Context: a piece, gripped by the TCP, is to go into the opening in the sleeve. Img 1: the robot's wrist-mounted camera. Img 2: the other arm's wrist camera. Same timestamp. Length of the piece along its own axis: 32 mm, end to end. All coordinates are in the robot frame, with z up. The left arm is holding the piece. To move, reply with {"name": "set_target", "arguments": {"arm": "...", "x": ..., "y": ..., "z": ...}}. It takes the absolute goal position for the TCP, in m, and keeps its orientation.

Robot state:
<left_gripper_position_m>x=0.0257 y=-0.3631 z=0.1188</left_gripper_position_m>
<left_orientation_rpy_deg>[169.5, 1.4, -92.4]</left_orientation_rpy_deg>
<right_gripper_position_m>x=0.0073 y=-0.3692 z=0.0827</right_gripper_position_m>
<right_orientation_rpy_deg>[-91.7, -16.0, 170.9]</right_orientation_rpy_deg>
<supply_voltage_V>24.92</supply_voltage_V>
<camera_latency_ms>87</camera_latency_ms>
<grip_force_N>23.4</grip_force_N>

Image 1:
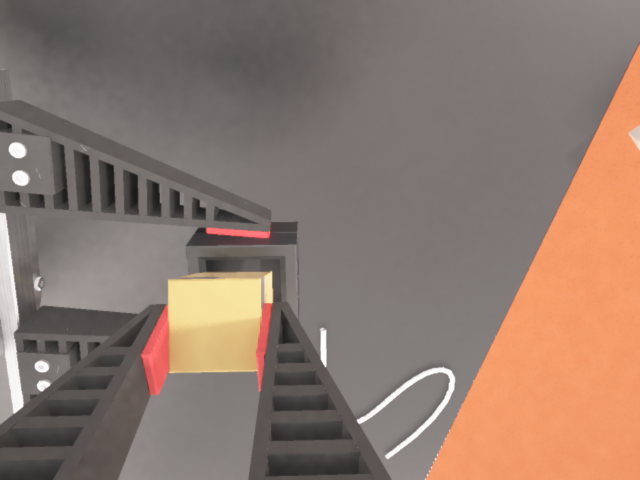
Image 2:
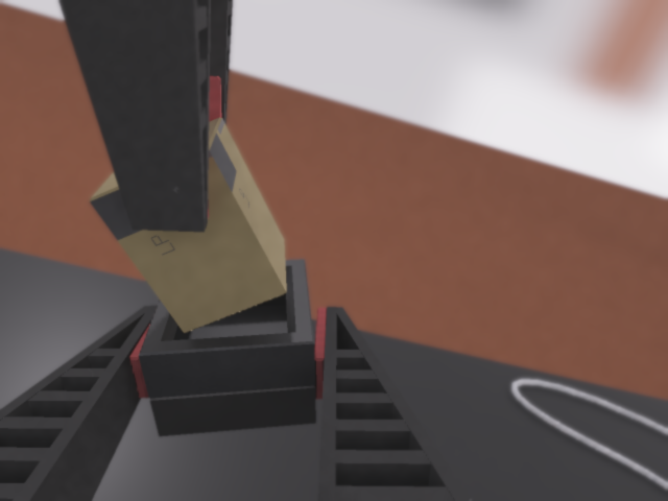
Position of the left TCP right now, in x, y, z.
x=0.0257 y=-0.3631 z=0.1188
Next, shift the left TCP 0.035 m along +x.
{"name": "set_target", "arguments": {"arm": "left", "x": 0.0607, "y": -0.3631, "z": 0.1188}}
